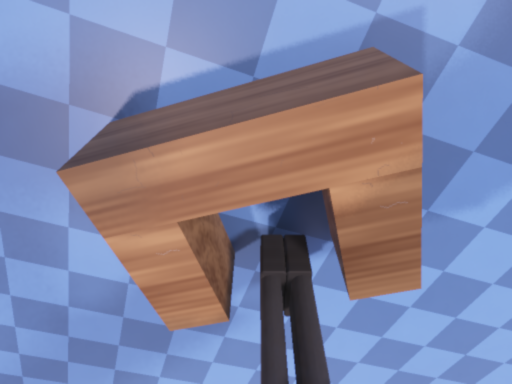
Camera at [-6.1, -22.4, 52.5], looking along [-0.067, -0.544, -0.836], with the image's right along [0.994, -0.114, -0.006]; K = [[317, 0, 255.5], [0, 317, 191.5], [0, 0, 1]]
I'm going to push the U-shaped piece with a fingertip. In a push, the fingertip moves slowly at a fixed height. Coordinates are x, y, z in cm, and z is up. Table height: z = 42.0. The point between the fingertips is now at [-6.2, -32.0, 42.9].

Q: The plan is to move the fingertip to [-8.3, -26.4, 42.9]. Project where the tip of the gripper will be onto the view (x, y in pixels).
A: [206, 138]

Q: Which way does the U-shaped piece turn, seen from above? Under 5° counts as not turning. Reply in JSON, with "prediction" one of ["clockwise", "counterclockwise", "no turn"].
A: {"prediction": "clockwise"}
